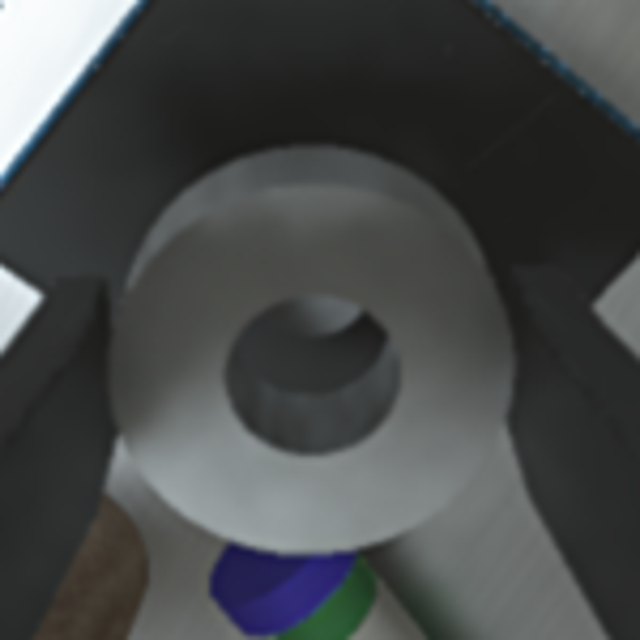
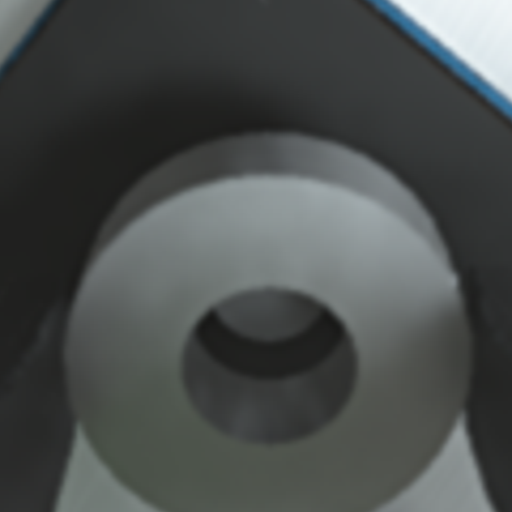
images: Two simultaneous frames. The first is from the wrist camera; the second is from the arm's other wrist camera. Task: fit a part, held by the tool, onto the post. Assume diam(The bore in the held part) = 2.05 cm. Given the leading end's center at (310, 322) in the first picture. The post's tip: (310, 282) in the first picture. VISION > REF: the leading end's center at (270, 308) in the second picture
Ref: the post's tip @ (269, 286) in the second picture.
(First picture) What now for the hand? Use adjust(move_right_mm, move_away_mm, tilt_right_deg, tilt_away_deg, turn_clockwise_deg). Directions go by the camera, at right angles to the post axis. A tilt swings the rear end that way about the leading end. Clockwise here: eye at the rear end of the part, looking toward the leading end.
adjust(0.1, -1.3, -1, 1, 0)
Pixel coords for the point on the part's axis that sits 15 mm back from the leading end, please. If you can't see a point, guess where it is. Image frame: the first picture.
(313, 374)
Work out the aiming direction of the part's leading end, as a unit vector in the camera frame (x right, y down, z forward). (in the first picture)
[-0.07, -0.30, 0.95]
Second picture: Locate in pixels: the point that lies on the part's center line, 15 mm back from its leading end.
(269, 364)
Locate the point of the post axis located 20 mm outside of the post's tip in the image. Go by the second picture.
(270, 352)
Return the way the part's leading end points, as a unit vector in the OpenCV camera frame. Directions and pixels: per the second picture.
[-0.05, -0.34, 0.94]
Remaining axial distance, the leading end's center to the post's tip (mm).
10.2 mm
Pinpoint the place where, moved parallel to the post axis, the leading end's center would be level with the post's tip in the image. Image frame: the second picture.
(269, 277)
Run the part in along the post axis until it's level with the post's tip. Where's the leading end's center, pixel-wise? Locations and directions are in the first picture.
(310, 290)
